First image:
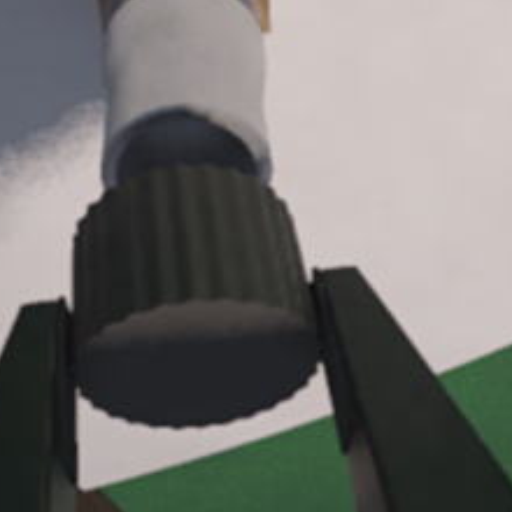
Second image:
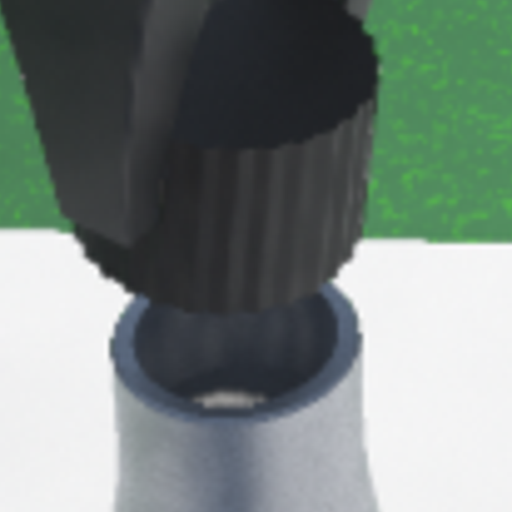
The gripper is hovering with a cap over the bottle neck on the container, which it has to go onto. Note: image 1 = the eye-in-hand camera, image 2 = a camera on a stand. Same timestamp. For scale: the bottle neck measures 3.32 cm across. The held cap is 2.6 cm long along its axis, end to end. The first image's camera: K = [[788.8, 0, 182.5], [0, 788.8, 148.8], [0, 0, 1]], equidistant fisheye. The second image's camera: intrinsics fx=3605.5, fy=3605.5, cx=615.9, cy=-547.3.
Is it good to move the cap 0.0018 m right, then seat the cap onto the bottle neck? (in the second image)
No. Swing the cap's back end 6° left, pivoting on its leading end. Then make that move, and push it straight on.
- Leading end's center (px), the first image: (184, 244)
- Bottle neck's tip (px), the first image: (186, 177)
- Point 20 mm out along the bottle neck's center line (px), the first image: (188, 252)
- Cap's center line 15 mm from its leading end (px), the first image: (192, 316)
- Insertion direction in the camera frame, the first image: [-0.01, -0.62, 0.78]
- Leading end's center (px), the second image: (216, 217)
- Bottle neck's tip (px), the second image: (236, 334)
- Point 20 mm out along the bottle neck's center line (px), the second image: (230, 215)
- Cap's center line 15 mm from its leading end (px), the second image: (225, 124)
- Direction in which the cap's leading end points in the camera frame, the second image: [-0.12, 0.89, 0.44]
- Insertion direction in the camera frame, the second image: [-0.01, 0.89, 0.46]
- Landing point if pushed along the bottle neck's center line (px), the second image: (222, 333)
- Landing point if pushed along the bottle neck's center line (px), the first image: (182, 170)
